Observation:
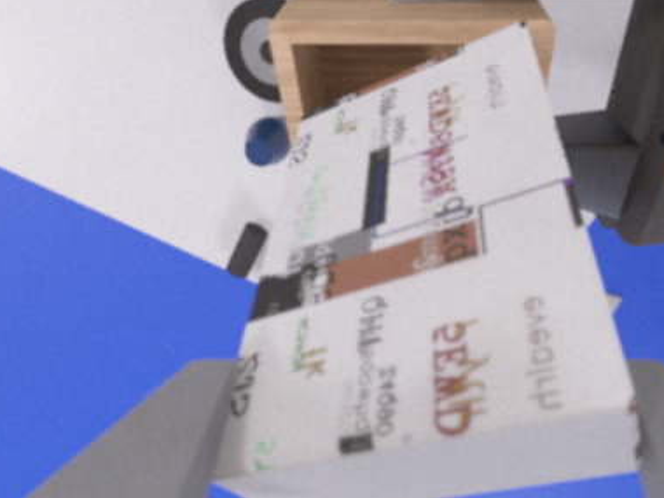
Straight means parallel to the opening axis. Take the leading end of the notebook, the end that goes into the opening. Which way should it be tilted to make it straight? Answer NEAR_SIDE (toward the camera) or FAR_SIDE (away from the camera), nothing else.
FAR_SIDE
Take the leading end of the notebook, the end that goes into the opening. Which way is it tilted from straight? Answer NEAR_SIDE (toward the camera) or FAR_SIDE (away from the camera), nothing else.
NEAR_SIDE
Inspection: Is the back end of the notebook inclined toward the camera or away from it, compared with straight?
The back end is inclined 8° away from the camera.
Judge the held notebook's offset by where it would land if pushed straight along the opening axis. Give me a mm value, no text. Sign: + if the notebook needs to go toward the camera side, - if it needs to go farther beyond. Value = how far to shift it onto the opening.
-1.0
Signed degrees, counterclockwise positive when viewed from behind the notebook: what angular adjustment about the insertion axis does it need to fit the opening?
-22
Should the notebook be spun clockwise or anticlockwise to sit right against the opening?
clockwise
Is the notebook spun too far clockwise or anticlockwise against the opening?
anticlockwise
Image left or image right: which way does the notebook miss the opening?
Image right
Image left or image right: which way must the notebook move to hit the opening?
Image left
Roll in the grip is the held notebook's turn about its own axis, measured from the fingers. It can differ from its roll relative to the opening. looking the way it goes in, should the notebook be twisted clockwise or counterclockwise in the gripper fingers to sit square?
clockwise
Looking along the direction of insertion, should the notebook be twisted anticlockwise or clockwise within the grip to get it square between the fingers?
clockwise
